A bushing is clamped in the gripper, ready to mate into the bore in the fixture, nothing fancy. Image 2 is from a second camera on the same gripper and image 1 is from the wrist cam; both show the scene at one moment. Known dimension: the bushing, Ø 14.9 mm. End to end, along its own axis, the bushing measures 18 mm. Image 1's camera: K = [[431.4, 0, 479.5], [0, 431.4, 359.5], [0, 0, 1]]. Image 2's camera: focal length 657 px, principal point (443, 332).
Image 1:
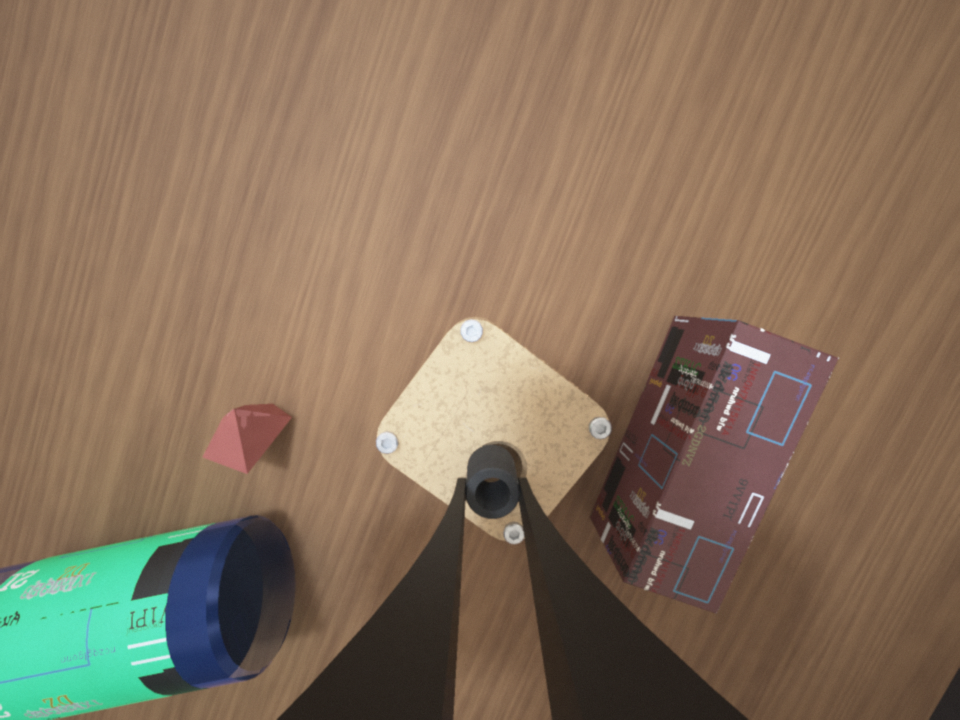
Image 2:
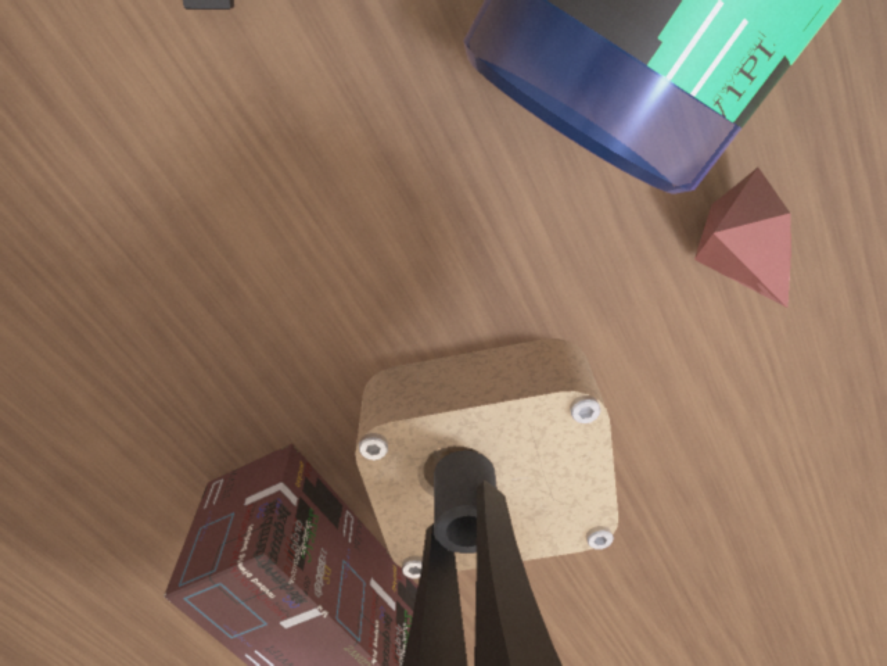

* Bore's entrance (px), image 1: (498, 468)
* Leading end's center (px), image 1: (490, 467)
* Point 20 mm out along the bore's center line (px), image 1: (501, 497)
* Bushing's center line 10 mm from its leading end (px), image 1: (491, 481)
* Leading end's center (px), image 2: (464, 474)
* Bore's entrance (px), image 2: (454, 474)
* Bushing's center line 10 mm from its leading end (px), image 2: (466, 504)
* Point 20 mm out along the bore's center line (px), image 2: (458, 538)
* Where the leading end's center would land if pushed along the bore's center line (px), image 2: (464, 470)
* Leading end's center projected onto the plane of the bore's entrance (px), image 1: (490, 465)
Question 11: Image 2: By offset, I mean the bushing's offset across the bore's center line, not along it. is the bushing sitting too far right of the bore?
yes
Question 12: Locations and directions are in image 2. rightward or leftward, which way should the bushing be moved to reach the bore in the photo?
leftward
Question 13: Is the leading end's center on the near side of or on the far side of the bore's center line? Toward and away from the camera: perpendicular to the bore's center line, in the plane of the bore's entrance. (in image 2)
Near side
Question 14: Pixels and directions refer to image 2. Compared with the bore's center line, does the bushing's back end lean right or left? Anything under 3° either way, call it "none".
none
